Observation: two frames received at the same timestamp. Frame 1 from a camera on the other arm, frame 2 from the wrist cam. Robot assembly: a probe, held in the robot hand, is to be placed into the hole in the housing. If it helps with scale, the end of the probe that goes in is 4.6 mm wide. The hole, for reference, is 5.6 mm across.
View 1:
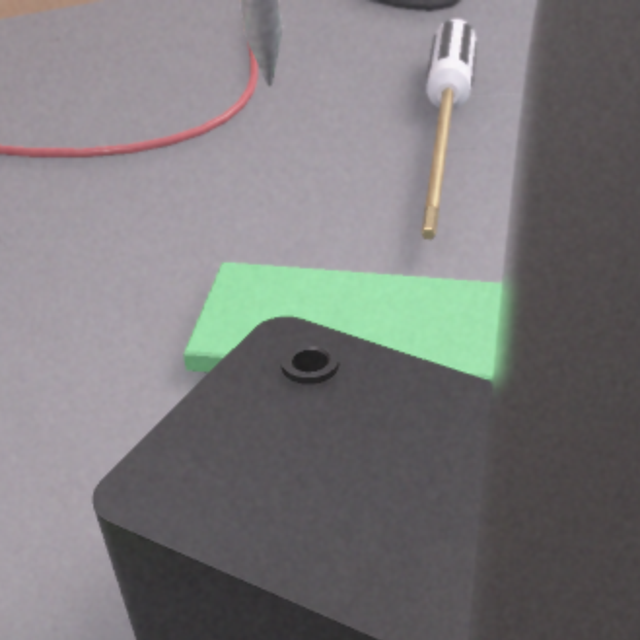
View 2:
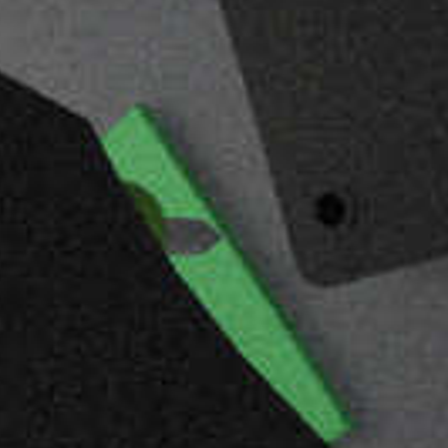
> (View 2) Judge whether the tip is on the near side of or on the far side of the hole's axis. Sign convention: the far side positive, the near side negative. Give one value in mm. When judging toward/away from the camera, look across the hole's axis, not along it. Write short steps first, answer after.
View 2: tip at [220, 237], hole at [329, 210]
View 1: tip at [269, 84], hole at [309, 358]
Let g be the gap along the axis, d the offset away from view 2's camera, and s the offset downward in view 2
s ≈ 2.2 mm
In view 2 it looks 15.2 mm out along the axis: 0.38 g + 0.93 d - 0.02 s = 15.2
In view 1 it looks 34.0 mm out along the axis: 0.77 g + 0.46 d + 0.43 s = 34.0
Solving: g = 43.8 mm, d = -1.5 mm
So: -1.5
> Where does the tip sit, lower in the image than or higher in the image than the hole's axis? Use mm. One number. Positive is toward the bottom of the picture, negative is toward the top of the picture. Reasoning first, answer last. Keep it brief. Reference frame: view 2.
Tip at [220, 237], hole at [329, 210]
Gap along the axis ≈ 43.5 mm
Pushed straight in, it lands at [338, 222]
Its miss has a component of 12.7 px toward the bottom of the picture
Scale that way ≈ 5.75 px/mm
Offset = 12.7 / 5.75 = 2.2 mm
So: 2.2
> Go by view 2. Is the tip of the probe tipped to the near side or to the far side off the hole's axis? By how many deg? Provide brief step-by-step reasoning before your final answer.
Tip at [220, 237]
10 mm back along its center line: [189, 236]
If it were straight, that would be at [182, 242]
The difference has a component of 7.1 px to the near side
At about 6.79 px/mm, that's 7.1 / 6.79 = 1.0 mm
Its back end leans asin(1.0 / 10) = 6° that way, so its tip points to the far side
So: 6° to the far side
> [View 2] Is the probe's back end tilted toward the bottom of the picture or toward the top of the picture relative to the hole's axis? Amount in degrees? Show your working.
Tip at [220, 237]
10 mm back along its center line: [189, 236]
If it were straight, that would be at [182, 242]
The difference has a component of 5.0 px toward the top of the picture
At about 7.88 px/mm, that's 5.0 / 7.88 = 0.6 mm
Its back end leans asin(0.6 / 10) = 3° that way, so its tip points toward the bottom of the picture
So: 3° up
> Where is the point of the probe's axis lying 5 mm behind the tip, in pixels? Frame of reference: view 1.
[265, 46]
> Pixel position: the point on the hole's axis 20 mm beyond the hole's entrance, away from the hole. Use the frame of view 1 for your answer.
[301, 248]
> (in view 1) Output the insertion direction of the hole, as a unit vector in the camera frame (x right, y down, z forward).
[-0.02, 0.70, 0.72]
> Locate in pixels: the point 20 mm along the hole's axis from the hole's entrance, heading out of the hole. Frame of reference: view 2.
[282, 215]
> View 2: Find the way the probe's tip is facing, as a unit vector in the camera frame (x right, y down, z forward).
[0.58, 0.02, 0.82]
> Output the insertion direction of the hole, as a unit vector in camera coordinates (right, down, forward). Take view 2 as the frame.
[0.65, -0.05, 0.75]
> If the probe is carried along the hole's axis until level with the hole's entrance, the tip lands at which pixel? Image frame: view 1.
[293, 357]
